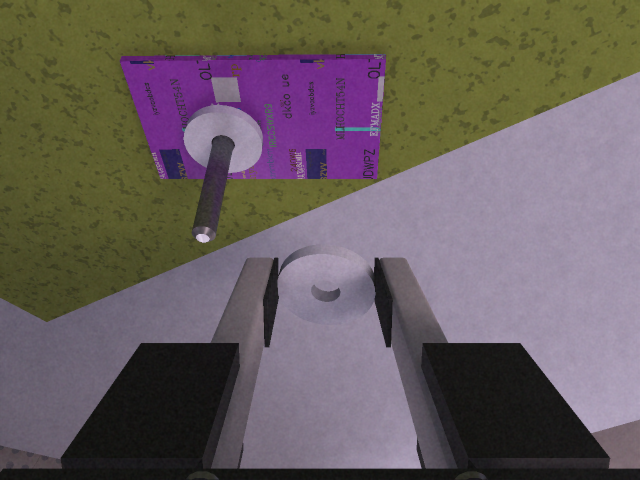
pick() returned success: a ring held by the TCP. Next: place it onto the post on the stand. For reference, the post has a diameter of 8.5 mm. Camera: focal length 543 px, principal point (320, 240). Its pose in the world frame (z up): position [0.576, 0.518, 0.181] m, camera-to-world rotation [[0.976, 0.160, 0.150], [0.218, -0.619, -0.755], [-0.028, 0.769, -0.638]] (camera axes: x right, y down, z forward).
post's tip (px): (202, 238)
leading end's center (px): (327, 280)
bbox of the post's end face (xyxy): [196, 233, 209, 242]
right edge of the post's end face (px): (209, 239)
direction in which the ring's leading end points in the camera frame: [0.10, -0.63, 0.77]
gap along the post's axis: 17 mm
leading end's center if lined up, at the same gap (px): (194, 277)
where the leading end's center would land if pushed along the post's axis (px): (328, 241)
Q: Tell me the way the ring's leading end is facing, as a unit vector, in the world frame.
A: [0.12, -0.17, -0.98]
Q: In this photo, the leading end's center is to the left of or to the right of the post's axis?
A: right
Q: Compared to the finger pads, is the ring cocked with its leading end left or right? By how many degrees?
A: right, 6.0°
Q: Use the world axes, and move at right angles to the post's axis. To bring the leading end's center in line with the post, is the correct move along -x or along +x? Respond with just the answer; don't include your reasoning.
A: -x
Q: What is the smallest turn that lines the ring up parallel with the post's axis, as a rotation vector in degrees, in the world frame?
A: [10, 7, 0]
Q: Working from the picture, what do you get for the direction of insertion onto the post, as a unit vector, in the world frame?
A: [0.00, 0.00, -1.00]
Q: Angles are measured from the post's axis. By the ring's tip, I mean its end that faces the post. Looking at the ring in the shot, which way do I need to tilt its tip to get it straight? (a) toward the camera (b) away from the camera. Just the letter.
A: a
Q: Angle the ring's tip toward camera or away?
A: toward
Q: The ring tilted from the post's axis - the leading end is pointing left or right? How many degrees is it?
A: right, 6.0°
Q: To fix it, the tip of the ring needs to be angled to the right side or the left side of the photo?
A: It needs to be angled to the left side.
